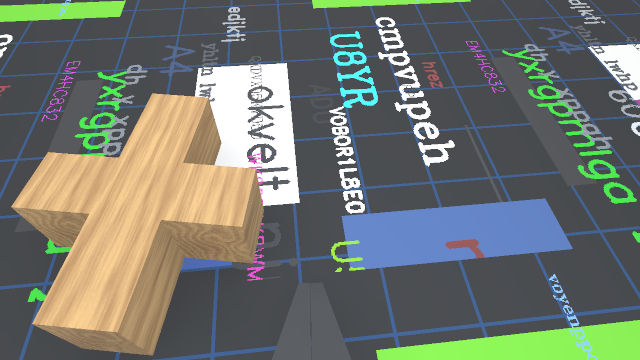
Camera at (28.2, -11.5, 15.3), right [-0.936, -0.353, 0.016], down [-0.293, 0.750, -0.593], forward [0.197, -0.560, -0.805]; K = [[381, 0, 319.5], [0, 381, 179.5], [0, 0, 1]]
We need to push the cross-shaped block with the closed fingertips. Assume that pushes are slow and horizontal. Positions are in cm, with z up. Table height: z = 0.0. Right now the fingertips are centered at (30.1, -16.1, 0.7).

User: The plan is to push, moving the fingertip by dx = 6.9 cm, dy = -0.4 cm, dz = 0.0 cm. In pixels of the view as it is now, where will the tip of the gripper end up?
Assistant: (162, 232)

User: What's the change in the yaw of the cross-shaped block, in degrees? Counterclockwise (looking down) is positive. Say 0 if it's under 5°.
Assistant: 0
